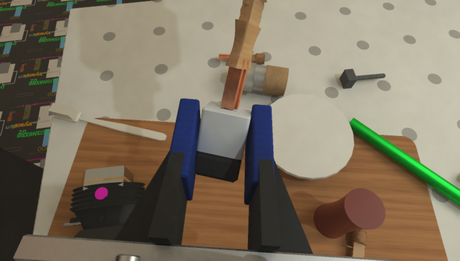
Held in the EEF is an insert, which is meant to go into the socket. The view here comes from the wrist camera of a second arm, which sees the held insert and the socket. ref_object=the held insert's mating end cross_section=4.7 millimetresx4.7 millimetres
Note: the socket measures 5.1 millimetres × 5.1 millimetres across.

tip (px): (229, 107)
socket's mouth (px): (228, 108)
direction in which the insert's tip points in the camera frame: [-0.23, 0.93, 0.29]
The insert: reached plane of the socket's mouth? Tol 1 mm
yes
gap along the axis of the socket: 0.3 mm
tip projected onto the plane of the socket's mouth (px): (229, 108)
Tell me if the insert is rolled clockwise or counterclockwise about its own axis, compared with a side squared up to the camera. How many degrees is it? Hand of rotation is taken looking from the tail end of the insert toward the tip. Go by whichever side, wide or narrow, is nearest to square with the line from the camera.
Hard to tell from this view: probably between 38° clockwise and 3° clockwise. A closer look or another angle would help.
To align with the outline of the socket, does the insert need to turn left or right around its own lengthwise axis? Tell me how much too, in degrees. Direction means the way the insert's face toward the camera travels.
Hard to tell from this view: somewhere between 3° right and 38° right. A closer look or another angle would help.
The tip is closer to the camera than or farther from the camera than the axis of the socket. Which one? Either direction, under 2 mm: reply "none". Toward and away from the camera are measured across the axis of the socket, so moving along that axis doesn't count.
none
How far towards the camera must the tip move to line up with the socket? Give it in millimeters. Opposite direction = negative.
-0.2
